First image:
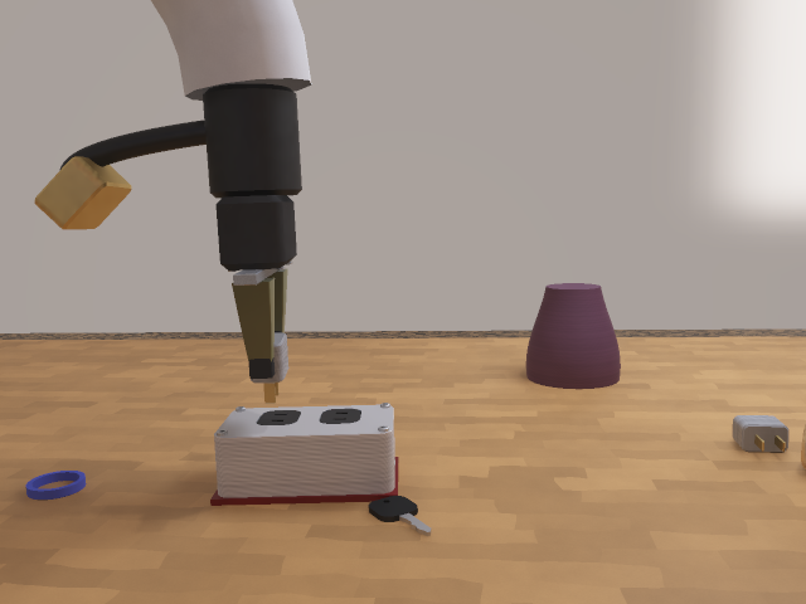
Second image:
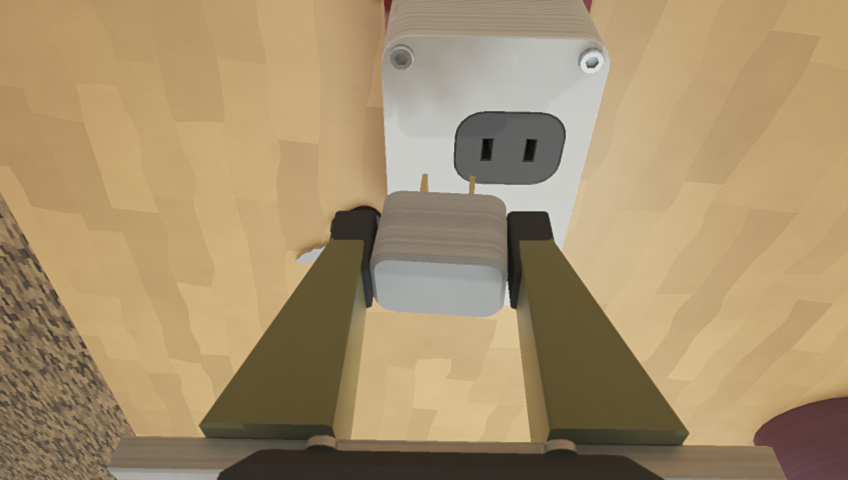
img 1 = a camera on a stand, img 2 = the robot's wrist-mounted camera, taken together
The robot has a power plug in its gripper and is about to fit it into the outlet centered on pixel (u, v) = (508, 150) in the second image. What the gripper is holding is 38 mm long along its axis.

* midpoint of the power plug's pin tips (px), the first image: (271, 399)
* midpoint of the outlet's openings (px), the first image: (279, 417)
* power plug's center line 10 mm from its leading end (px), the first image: (270, 383)
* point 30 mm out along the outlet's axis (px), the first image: (276, 371)
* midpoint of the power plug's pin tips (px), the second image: (448, 183)
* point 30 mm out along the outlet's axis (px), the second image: (518, 217)
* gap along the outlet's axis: 17 mm
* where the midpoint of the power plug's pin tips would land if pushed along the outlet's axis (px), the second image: (448, 147)
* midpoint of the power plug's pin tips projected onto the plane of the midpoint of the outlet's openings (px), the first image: (273, 426)
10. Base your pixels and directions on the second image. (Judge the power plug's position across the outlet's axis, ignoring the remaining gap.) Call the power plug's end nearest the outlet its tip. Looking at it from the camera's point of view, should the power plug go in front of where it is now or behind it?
behind
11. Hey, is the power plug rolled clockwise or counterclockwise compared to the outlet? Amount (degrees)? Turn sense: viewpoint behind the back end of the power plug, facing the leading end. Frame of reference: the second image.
counterclockwise, 2 degrees
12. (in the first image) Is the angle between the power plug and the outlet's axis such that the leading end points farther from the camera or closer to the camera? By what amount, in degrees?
farther, 4 degrees
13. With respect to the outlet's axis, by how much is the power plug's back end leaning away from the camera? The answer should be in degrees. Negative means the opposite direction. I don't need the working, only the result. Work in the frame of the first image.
-4
